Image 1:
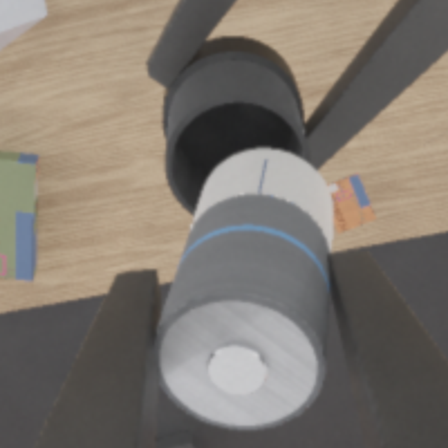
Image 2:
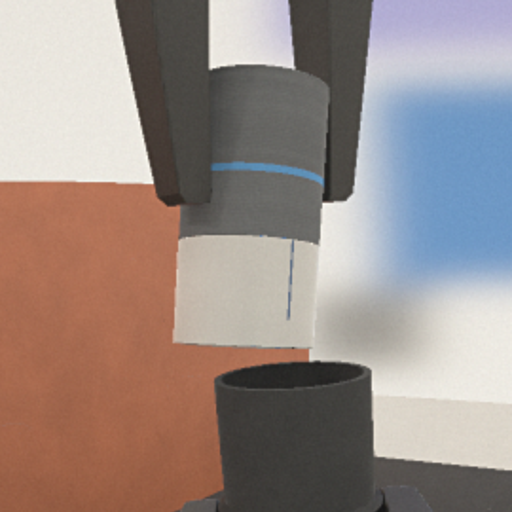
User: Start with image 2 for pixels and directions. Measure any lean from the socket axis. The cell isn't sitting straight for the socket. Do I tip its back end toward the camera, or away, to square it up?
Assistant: Toward
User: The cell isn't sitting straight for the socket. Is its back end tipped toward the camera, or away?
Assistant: Away
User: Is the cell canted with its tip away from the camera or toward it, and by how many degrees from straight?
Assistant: Tip toward the camera, 6°
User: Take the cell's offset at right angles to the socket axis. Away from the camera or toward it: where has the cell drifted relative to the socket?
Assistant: Away from it
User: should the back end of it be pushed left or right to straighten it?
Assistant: left
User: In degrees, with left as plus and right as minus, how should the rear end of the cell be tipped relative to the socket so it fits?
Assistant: +7°
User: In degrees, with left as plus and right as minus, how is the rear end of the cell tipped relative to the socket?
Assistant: -7°
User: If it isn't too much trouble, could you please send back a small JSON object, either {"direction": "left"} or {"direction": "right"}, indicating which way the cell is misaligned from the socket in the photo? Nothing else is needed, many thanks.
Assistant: {"direction": "left"}
